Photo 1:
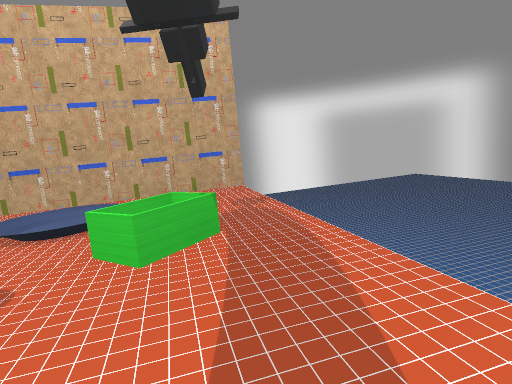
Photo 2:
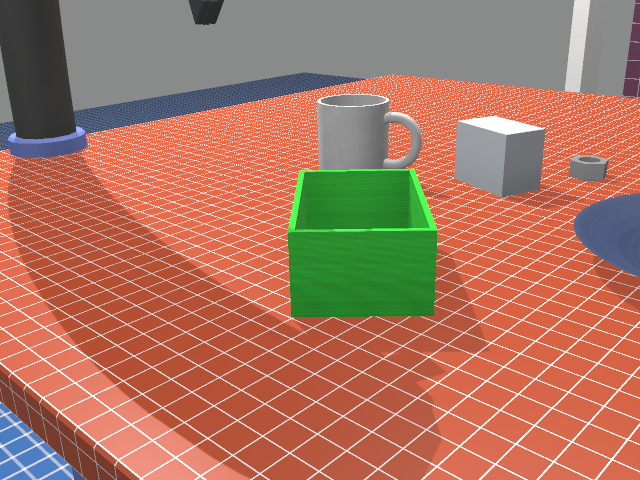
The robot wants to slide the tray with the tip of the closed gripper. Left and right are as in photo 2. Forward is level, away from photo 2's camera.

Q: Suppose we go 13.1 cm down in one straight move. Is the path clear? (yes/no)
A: yes
